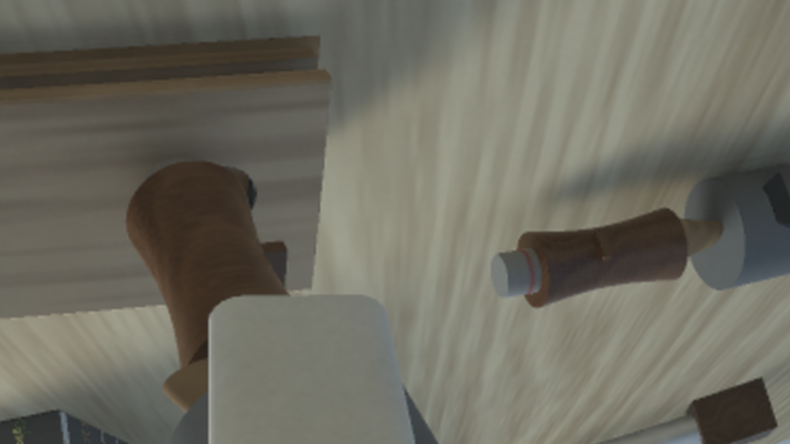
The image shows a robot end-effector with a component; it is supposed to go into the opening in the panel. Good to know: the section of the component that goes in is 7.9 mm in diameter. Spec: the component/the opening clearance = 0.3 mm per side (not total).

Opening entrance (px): (219, 199)
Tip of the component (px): (175, 187)
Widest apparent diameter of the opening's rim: 73 px
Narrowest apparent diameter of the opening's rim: 60 px
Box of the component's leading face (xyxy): [141, 156, 209, 217]
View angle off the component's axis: 32°
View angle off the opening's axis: 35°
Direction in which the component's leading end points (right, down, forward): [-0.23, -0.34, 0.91]
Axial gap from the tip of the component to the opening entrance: 1.4 mm
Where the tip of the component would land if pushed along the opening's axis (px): (173, 181)
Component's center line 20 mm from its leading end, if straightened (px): (215, 291)
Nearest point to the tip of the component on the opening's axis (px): (222, 205)
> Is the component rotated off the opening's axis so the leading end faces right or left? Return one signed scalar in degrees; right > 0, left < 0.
-1
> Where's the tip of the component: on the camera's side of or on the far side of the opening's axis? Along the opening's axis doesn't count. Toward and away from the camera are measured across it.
Camera's side
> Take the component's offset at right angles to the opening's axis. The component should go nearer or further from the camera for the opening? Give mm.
Further, 4.7 mm.
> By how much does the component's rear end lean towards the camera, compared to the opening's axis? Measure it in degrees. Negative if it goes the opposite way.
+1
